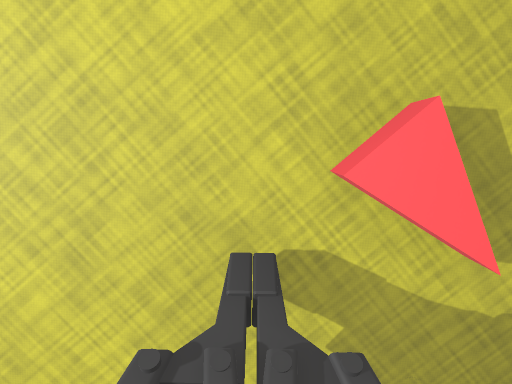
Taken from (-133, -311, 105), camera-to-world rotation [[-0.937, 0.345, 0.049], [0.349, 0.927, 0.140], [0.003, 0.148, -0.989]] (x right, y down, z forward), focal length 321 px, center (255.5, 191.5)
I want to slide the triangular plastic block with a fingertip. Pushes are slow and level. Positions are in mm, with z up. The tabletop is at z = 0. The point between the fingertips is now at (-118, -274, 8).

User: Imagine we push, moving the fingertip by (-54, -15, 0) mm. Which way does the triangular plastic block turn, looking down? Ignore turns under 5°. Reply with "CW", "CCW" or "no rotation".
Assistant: CW

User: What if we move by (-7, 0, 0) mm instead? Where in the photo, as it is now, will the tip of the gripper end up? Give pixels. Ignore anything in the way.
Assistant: (274, 262)
